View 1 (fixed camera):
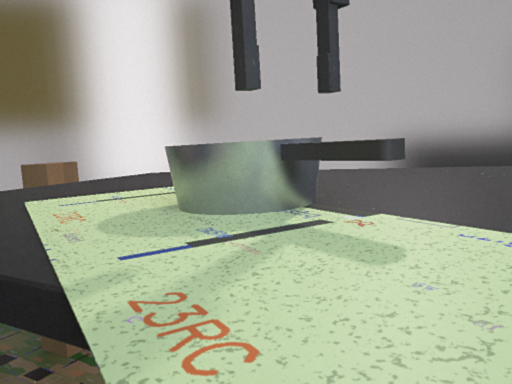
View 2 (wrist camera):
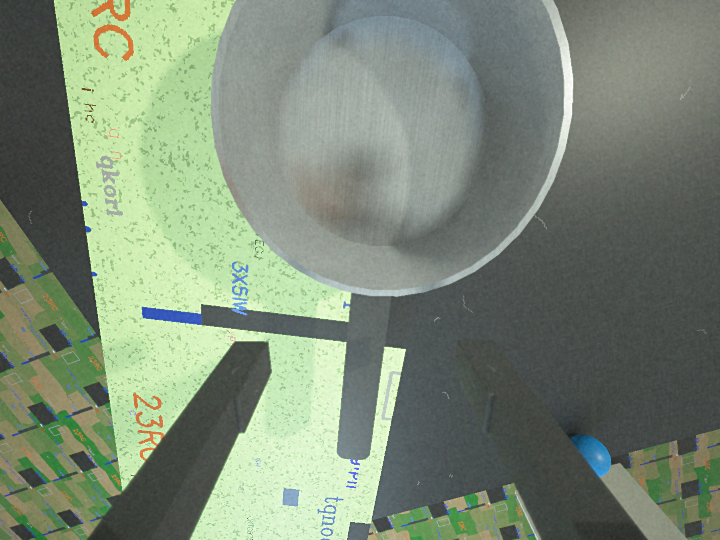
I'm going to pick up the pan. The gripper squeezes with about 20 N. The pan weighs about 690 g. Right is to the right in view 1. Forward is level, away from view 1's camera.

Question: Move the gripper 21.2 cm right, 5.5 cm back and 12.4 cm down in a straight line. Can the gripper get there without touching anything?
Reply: No
